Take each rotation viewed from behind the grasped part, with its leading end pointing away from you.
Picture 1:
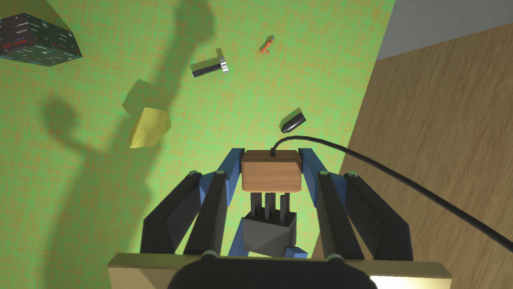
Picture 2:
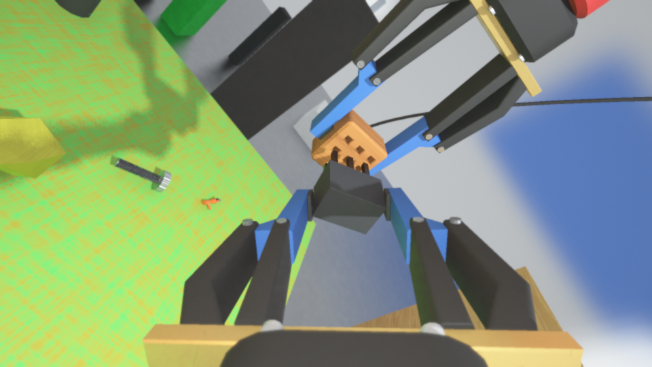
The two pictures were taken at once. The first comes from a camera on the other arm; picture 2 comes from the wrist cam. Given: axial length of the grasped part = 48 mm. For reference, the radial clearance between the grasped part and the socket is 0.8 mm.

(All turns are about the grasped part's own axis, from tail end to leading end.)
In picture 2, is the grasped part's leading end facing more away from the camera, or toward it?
Away
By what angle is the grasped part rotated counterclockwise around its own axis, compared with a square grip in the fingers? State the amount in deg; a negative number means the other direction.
-29
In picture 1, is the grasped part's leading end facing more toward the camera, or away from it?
Toward
